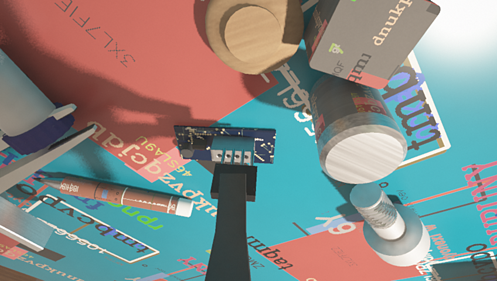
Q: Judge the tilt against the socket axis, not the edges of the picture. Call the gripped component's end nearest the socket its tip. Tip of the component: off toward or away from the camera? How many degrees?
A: Toward, 9°
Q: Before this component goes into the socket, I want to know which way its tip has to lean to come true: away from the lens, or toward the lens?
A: Away from the lens
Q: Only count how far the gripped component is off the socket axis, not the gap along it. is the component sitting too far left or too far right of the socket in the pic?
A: too far right
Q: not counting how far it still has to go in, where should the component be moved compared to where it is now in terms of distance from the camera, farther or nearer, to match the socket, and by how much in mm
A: farther, 9 mm
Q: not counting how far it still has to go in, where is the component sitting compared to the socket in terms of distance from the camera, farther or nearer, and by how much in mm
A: nearer, 9 mm
